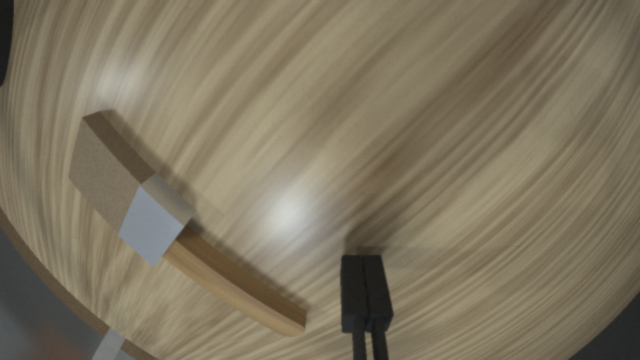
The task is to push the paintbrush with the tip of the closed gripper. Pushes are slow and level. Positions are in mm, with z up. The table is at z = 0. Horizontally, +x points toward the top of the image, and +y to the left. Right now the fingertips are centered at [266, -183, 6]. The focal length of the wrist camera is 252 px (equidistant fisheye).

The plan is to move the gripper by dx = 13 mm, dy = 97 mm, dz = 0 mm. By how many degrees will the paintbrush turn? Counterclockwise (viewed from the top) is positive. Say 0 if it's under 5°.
0

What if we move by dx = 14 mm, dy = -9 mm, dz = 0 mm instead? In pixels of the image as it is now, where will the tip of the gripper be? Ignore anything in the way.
[383, 240]

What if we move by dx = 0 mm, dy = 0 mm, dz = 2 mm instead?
[360, 268]

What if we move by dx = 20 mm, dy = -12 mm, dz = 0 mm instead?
[394, 228]
